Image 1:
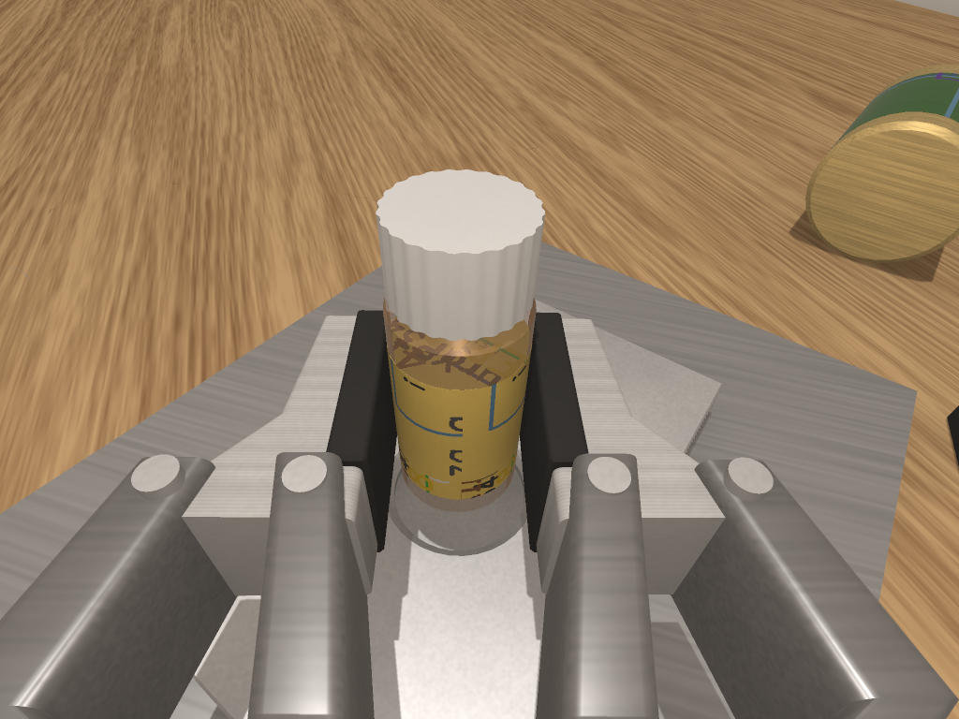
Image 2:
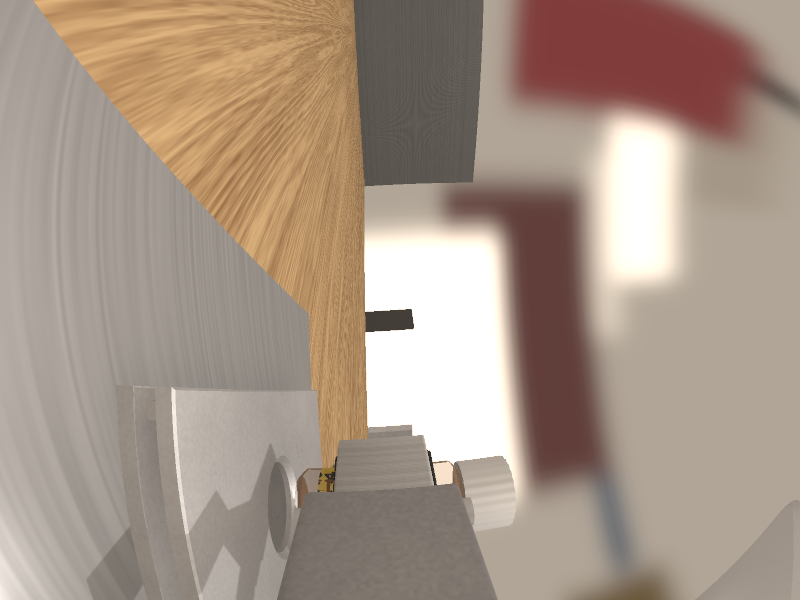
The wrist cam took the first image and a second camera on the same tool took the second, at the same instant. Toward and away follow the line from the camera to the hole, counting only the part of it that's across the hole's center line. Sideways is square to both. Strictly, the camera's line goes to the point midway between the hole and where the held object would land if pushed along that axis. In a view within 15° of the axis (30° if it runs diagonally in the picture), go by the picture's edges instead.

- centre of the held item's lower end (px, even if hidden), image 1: [458, 467]
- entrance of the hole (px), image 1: [459, 483]
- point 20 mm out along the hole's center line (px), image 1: [460, 415]
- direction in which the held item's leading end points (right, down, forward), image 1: [-0.03, 0.72, 0.70]
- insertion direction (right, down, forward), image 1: [-0.03, 0.72, 0.70]
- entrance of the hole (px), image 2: [285, 507]
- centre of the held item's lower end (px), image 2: [302, 506]
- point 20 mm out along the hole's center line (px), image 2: [361, 507]
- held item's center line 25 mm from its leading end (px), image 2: [400, 503]
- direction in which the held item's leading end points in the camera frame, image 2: [-1.00, 0.06, -0.04]
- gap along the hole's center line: 4.7 mm
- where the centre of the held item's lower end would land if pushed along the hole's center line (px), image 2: [285, 505]
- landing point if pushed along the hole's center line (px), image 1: [458, 481]
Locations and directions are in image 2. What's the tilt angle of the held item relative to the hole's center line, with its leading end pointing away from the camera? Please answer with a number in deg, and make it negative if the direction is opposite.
0.0
